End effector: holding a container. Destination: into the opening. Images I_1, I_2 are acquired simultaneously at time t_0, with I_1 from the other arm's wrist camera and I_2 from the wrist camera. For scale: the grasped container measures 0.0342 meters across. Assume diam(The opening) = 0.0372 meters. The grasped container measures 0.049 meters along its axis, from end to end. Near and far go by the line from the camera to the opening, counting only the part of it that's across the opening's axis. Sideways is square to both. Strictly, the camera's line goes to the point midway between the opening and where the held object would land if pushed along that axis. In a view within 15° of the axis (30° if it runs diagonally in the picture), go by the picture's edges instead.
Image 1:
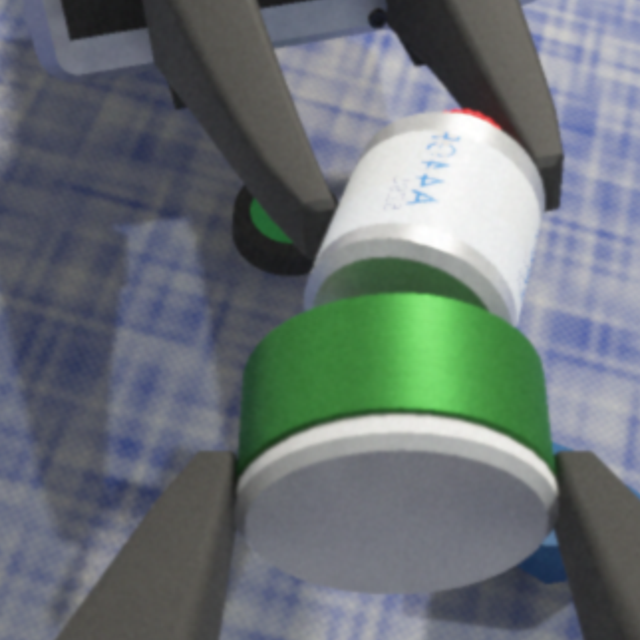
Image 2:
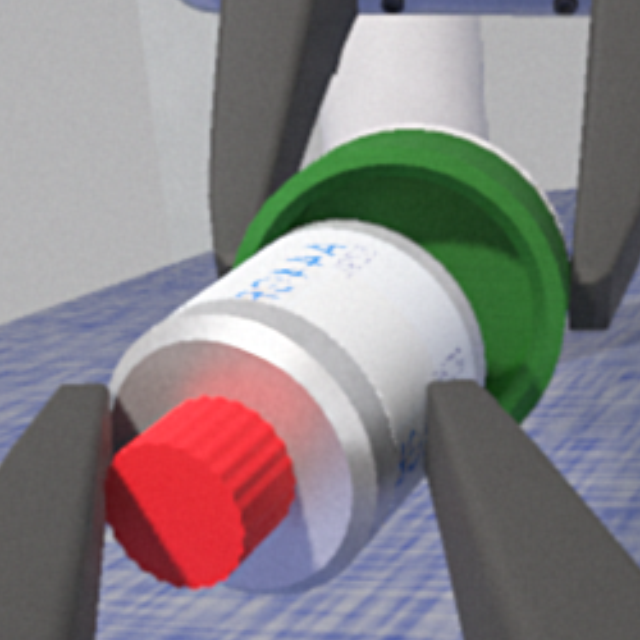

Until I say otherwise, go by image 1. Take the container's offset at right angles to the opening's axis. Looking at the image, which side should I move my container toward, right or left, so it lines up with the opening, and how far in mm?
Left, 2 mm

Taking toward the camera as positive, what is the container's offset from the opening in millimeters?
-1 mm

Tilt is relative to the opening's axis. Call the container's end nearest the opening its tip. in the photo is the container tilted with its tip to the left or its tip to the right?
left

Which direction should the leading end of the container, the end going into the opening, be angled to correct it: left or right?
right

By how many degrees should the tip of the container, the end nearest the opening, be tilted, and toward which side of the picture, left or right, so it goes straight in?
14.2° to the right

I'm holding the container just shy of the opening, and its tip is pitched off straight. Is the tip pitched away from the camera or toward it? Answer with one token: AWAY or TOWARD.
TOWARD
